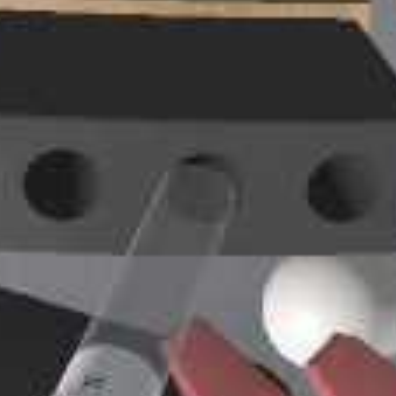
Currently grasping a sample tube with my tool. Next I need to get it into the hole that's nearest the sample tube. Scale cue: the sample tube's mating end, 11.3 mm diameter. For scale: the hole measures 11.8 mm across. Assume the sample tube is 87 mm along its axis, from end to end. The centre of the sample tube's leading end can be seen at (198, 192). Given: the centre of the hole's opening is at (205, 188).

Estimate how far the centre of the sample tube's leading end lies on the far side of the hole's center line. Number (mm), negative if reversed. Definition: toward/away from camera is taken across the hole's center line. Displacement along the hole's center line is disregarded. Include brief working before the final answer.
Tip at (198, 192), hole at (205, 188)
Gap along the axis ≈ 1.9 mm
Pushed straight in, it lands at (197, 187)
Its miss has a component of 3.2 px toward the camera
Scale that way ≈ 5.94 px/mm
Offset = 3.2 / 5.94 = 0.5 mm
Final answer: -0.5

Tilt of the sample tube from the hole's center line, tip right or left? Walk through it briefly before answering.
Tip at (198, 192)
30 mm back along its center line: (144, 316)
If it were straight, that would be at (221, 294)
The difference has a component of 80.6 px left
At about 8.02 px/mm, that's 80.6 / 8.02 = 10.0 mm
Its rear end leans asin(10.0 / 30) = 19° that way, so its tip points right
Final answer: Right

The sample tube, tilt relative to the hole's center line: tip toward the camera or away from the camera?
Toward

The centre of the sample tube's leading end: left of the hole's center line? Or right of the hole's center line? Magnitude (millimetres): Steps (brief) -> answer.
Tip at (198, 192), hole at (205, 188)
Gap along the axis ≈ 1.9 mm
Pushed straight in, it lands at (197, 187)
Its miss has a component of 7.4 px left
Scale that way ≈ 6.76 px/mm
Offset = 7.4 / 6.76 = 1.1 mm
Final answer: Left, 1.1 mm
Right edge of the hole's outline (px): (244, 180)
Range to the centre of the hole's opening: 18.2 cm
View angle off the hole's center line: 26°
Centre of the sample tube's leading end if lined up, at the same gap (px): (206, 194)
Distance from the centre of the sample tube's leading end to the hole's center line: 1.2 mm
